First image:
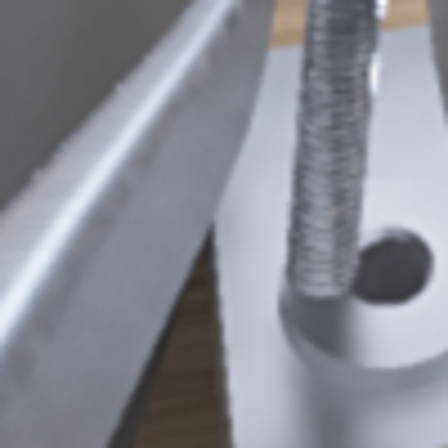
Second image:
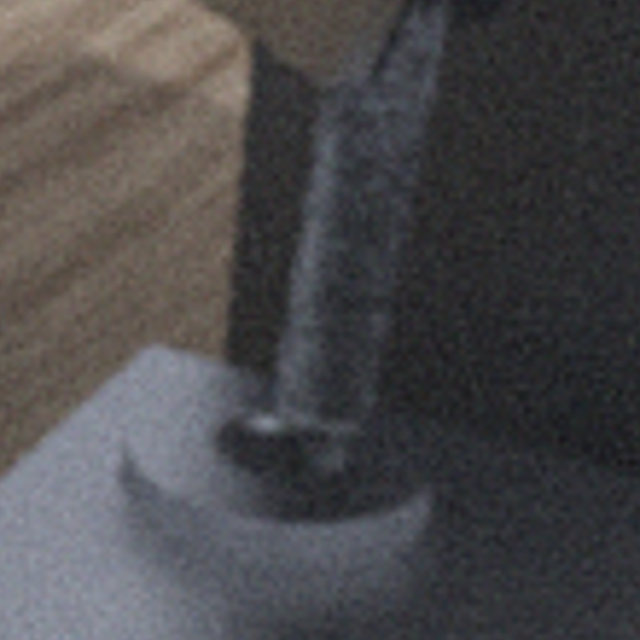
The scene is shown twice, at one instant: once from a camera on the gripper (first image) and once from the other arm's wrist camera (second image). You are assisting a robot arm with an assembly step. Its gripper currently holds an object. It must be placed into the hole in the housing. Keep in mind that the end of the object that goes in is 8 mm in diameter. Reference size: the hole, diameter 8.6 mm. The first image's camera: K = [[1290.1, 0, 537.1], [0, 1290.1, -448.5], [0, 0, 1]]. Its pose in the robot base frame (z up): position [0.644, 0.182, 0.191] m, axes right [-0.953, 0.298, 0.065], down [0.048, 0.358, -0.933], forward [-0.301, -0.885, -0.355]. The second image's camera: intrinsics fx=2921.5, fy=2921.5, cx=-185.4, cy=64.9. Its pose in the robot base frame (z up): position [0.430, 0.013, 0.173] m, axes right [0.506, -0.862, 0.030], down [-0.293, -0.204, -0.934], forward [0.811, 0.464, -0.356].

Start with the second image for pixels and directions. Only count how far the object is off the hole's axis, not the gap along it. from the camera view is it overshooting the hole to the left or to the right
to the right

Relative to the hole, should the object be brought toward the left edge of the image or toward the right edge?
It should be brought toward the left edge.

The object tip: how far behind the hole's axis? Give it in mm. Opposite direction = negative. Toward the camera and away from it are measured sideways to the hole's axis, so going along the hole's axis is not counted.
7

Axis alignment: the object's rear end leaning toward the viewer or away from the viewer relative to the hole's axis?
toward

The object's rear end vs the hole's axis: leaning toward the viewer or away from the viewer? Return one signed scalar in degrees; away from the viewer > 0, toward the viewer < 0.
-6

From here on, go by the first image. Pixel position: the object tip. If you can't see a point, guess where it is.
(320, 270)

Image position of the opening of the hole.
(388, 265)

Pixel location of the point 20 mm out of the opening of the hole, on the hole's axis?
(392, 123)

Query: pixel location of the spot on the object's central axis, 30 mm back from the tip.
(342, 27)

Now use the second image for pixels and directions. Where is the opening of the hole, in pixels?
(277, 446)

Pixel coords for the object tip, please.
(321, 405)

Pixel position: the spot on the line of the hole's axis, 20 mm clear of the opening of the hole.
(301, 207)

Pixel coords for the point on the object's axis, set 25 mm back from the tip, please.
(372, 127)

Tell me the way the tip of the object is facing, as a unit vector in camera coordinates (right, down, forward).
[-0.07, 0.88, 0.46]

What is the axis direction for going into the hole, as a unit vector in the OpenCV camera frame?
[-0.03, 0.93, 0.36]

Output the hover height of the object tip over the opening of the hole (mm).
1 mm

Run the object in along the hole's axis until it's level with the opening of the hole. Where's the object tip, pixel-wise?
(321, 412)

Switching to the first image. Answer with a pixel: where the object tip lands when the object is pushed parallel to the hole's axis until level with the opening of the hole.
(320, 274)
